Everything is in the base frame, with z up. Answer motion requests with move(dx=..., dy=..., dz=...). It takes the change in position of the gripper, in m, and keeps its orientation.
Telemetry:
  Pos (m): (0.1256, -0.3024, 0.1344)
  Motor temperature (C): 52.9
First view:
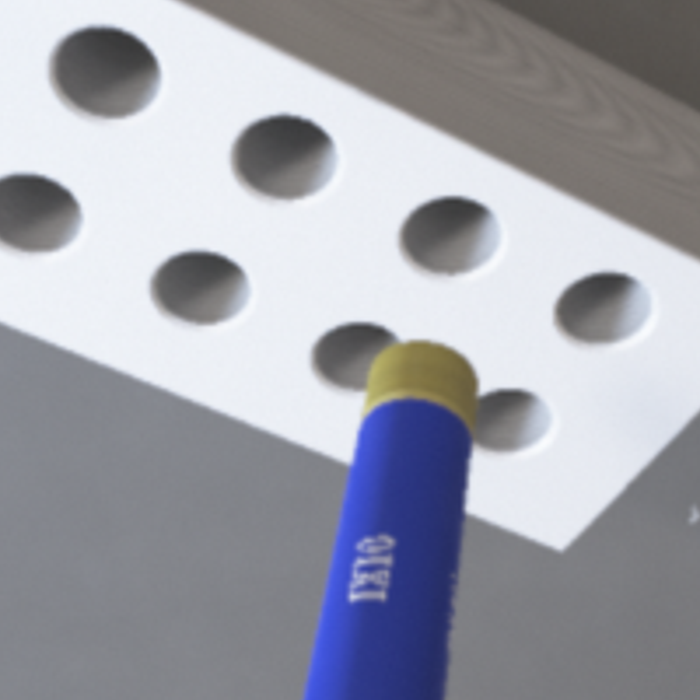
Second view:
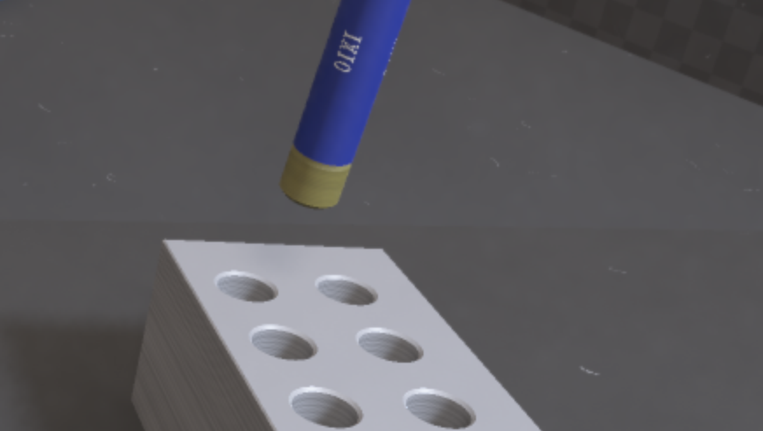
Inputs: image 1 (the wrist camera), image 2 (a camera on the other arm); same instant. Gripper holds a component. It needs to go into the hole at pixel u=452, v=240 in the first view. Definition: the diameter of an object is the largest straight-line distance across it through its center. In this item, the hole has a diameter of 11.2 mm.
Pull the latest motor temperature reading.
52.9 C
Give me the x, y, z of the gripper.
(0.1256, -0.3024, 0.1344)
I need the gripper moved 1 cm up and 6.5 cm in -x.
move(dx=-0.0650, dy=0.0000, dz=0.0100)
